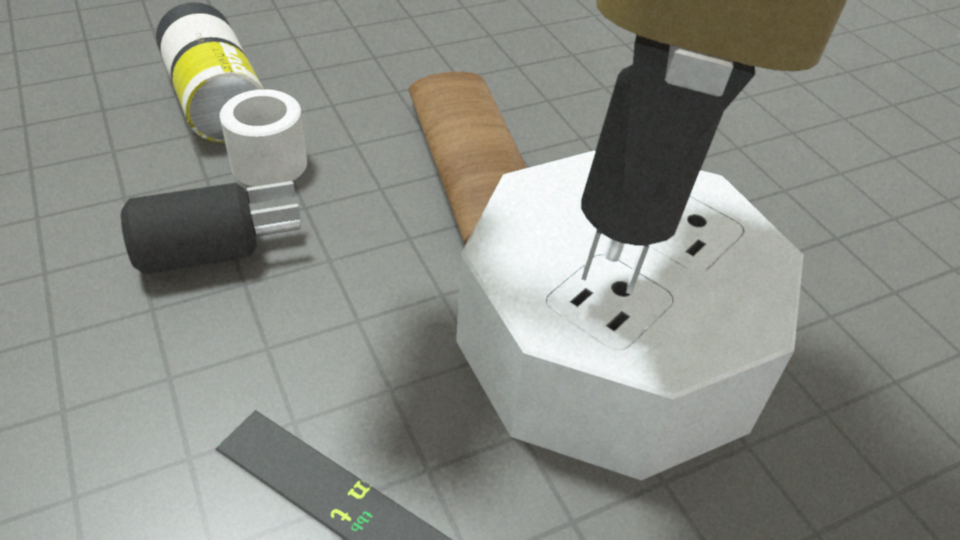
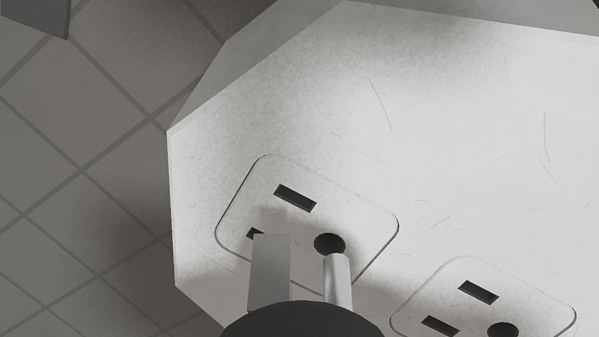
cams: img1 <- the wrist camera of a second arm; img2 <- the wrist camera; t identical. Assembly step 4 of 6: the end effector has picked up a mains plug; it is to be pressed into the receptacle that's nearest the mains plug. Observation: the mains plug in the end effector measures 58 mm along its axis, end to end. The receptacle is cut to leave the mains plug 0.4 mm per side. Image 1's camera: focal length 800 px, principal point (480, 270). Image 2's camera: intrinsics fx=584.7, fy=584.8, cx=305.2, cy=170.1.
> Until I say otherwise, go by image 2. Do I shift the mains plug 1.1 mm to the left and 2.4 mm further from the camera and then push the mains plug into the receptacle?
Not yet. Swing the mains plug's back end 9.2° to the left and 3.2° nearer to the camera, pivoting on its tip. Turn it 27.5° clockwise, as seen from its back end. Then make that move, and slide it straight in.

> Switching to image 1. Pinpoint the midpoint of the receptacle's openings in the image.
(610, 299)

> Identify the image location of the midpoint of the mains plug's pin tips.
(609, 270)

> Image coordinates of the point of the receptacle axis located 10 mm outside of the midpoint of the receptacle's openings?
(616, 275)

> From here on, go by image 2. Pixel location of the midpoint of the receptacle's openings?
(303, 231)

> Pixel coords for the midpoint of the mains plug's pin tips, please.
(302, 260)

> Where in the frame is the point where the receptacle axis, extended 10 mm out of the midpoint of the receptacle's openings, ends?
(294, 268)

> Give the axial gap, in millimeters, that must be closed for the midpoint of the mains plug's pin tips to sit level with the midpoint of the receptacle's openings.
10.0 mm

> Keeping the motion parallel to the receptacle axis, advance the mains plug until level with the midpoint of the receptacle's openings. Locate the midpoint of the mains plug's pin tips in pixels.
(310, 223)

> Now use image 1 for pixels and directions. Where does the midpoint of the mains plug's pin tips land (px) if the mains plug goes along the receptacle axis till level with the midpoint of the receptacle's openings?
(603, 294)

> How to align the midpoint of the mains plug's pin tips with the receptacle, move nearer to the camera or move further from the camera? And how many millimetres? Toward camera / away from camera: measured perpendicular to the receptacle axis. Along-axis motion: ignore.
nearer, 1.4 mm
